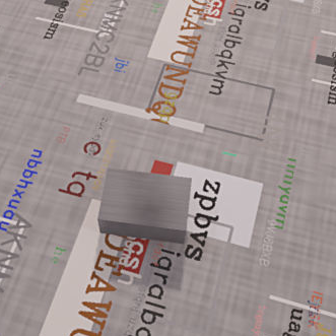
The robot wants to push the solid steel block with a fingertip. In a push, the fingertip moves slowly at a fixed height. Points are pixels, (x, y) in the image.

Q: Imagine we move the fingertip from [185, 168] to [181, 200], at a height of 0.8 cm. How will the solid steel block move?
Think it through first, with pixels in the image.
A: In the image, it goes mostly down.
The center of mass is at [145, 205].
The push's line passes right of the center of mass.
Pushing down, right of the center of mass, turns it clockwise.
Answer: It slides, and turns clockwise by about 20° (seen from above).
